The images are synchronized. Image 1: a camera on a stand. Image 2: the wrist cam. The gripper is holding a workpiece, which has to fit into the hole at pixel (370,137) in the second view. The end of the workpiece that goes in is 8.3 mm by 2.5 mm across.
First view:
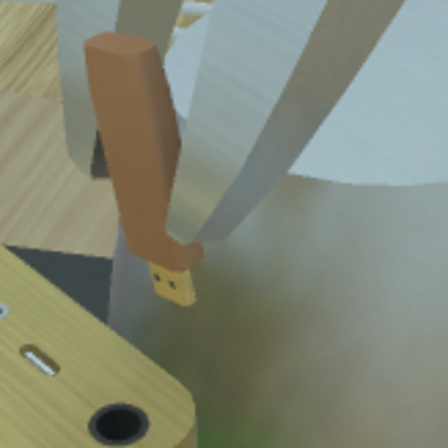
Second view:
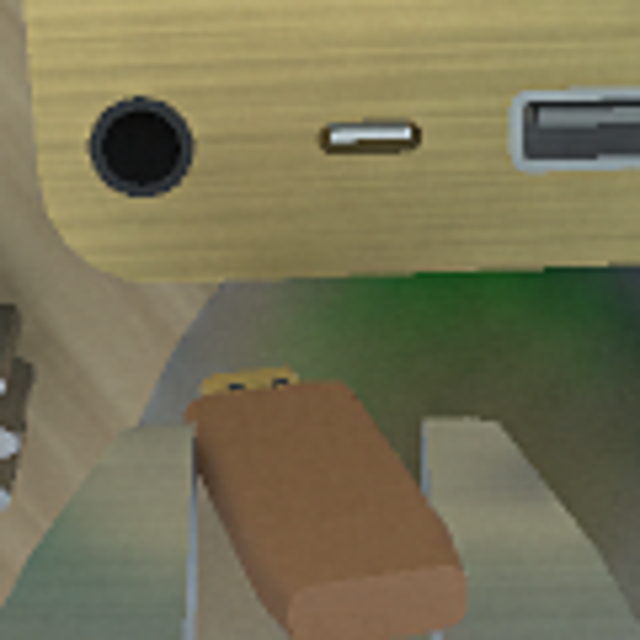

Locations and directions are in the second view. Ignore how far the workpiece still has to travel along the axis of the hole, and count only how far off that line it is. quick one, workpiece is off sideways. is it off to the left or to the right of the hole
to the left
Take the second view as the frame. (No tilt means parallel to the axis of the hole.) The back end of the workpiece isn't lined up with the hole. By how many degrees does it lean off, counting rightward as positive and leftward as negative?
+13.9°
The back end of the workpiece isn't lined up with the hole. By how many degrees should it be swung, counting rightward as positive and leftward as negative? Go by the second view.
-13.9°
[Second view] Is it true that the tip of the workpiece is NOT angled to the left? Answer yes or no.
no
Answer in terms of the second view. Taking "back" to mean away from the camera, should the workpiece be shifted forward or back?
forward
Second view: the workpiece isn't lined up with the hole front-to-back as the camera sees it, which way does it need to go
forward, toward the camera
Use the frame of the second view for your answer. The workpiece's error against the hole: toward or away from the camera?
Away
